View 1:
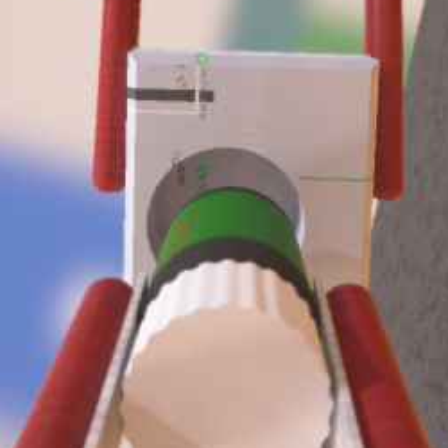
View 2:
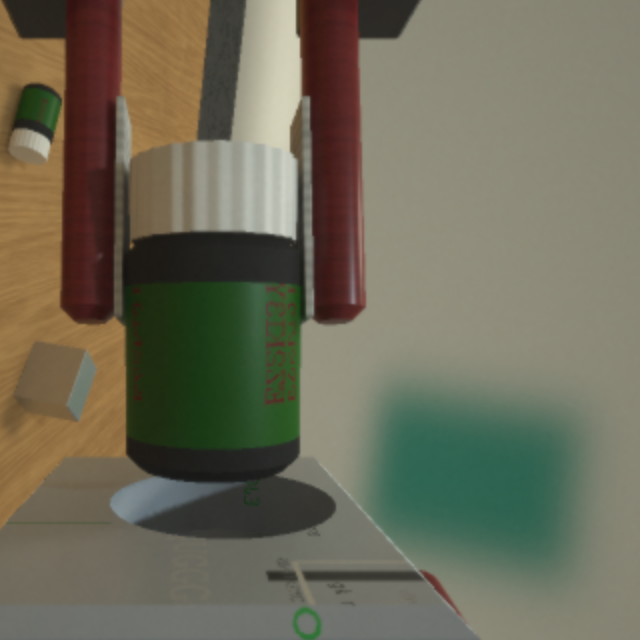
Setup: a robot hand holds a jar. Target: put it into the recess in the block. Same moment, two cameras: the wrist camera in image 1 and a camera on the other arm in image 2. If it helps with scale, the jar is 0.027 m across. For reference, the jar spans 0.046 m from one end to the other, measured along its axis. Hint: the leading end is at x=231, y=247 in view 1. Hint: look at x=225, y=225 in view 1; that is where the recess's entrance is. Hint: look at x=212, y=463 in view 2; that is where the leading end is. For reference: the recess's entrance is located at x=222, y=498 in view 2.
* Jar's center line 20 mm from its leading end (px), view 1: x=230, y=296
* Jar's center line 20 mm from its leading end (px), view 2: x=212, y=336
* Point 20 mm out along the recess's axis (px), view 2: x=222, y=368
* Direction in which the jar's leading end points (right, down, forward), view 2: [0.00, 1.00, 0.04]
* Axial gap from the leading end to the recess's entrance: 4.8 mm
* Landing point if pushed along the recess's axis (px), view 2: x=212, y=493
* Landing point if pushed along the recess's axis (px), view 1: x=231, y=238
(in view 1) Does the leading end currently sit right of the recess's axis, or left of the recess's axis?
Right
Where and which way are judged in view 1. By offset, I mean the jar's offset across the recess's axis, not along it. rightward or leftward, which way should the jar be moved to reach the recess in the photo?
leftward
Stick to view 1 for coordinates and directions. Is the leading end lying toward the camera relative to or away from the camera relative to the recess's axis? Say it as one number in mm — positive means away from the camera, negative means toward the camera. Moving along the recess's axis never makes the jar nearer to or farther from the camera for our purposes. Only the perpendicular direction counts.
2.8
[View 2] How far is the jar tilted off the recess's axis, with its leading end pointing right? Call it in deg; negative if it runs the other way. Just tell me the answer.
0
